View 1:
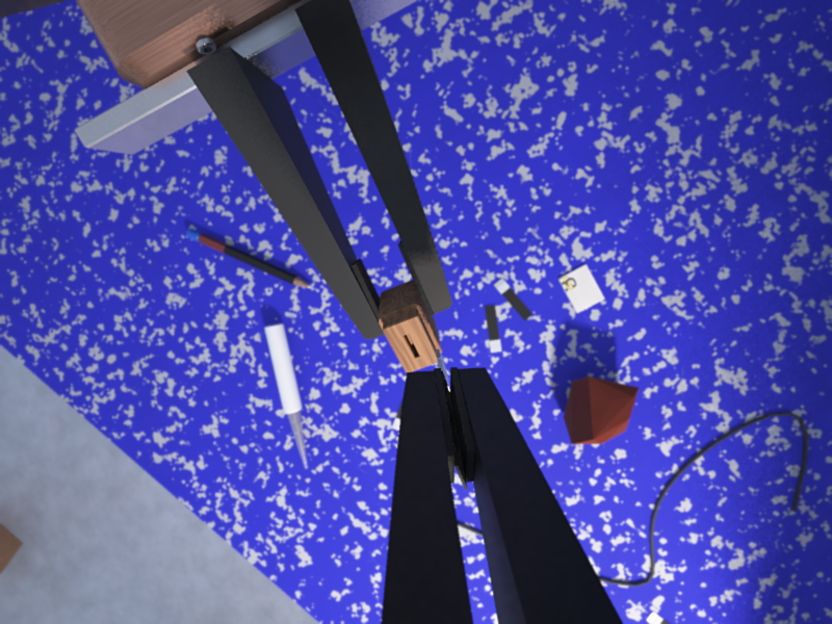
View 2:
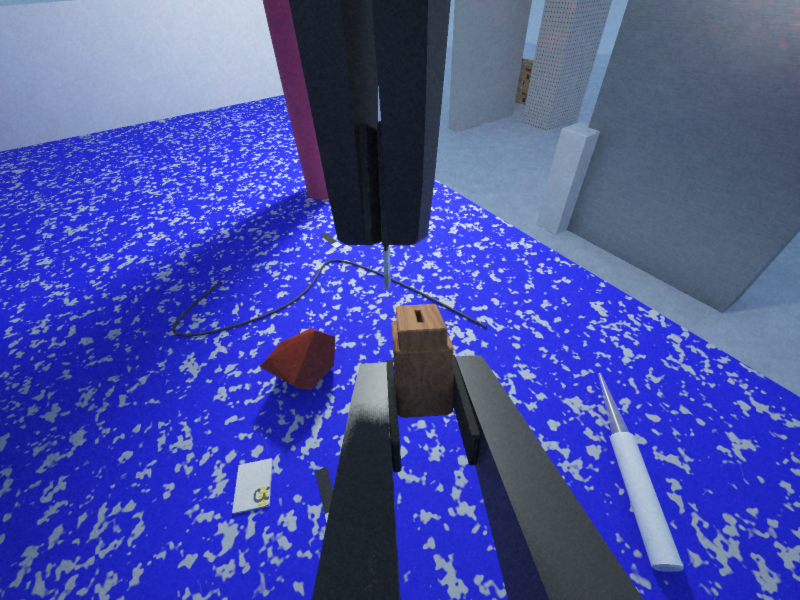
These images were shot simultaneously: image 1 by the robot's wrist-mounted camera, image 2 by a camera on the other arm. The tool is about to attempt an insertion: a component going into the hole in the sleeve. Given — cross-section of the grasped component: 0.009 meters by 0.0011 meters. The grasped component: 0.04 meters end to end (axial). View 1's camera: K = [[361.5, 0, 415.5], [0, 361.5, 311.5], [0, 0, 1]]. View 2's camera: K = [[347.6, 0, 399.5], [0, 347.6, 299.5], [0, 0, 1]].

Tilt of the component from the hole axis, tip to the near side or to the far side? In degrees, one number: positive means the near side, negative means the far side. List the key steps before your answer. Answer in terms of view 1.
Tip at (441, 360)
30 mm back along its center line: (454, 440)
If it were straight, that would be at (456, 437)
The difference has a component of 2.5 px to the far side
At about 2.93 px/mm, that's 2.5 / 2.93 = 0.9 mm
Its rear end leans asin(0.9 / 30) = 2° that way, so its tip points to the near side
So: 2

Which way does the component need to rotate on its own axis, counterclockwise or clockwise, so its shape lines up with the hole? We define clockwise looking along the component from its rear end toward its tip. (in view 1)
Counterclockwise

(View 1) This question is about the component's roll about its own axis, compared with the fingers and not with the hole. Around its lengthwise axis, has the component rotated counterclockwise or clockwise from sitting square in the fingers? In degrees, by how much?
15° counterclockwise

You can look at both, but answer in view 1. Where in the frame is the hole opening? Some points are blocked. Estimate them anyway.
(411, 346)

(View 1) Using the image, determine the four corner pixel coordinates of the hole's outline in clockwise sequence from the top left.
(403, 336), (408, 334), (419, 356), (415, 357)

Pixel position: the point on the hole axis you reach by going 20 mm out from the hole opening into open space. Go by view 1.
(415, 387)

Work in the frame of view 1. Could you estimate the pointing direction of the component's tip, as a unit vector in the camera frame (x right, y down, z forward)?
[-0.05, -0.52, 0.85]

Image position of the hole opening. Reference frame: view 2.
(419, 315)

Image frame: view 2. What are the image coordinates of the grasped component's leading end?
(387, 285)

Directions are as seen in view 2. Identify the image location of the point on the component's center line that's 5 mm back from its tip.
(387, 267)

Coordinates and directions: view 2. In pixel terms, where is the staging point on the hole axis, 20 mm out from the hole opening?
(416, 242)

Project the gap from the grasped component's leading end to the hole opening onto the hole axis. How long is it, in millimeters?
8.2 mm

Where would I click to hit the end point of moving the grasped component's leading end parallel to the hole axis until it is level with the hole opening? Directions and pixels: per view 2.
(389, 313)

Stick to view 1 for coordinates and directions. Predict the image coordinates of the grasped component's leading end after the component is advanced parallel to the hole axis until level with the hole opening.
(438, 344)

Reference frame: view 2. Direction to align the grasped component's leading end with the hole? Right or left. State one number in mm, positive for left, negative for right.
-8.1

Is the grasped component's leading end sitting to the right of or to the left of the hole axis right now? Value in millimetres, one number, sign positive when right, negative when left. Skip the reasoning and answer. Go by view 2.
-8.1

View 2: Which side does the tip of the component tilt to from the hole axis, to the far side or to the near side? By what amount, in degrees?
1° to the near side

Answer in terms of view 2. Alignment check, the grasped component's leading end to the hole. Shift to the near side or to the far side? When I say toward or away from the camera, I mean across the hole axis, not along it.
Near side
